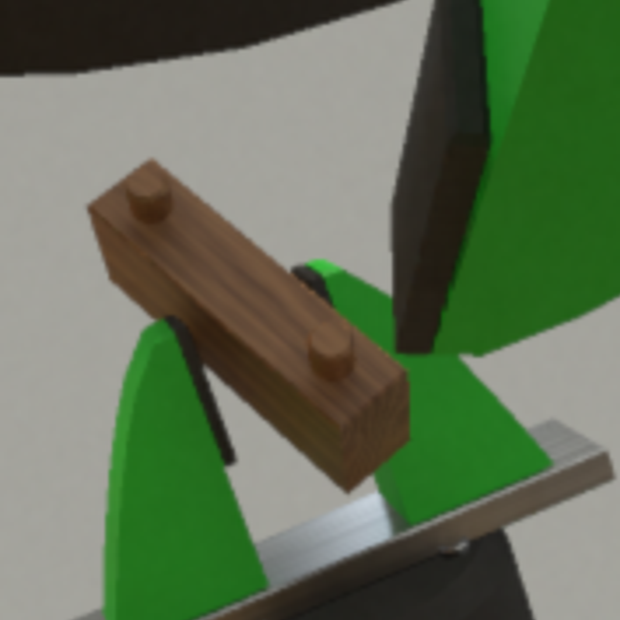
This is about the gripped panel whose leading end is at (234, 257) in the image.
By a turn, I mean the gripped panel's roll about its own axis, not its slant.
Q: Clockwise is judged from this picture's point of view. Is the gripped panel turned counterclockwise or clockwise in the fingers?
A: counterclockwise
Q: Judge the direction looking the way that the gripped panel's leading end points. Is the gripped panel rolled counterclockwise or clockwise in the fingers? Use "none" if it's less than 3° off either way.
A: clockwise
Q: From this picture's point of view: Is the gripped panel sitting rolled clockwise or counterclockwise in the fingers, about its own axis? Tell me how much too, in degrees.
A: counterclockwise, 19.8°
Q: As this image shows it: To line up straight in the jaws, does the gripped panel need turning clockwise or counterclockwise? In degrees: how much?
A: clockwise, 19.8°
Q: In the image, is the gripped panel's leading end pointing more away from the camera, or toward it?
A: toward
